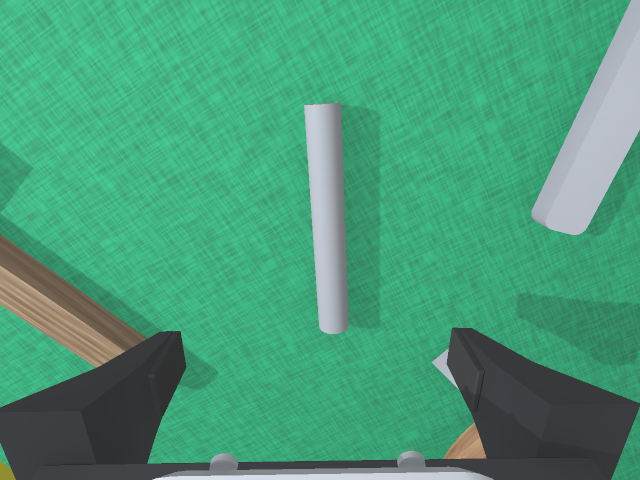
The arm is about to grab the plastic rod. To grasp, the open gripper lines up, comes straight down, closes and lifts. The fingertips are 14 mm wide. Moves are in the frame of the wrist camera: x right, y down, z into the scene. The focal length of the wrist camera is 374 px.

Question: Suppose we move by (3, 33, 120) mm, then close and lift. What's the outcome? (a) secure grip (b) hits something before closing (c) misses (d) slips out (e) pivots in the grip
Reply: c
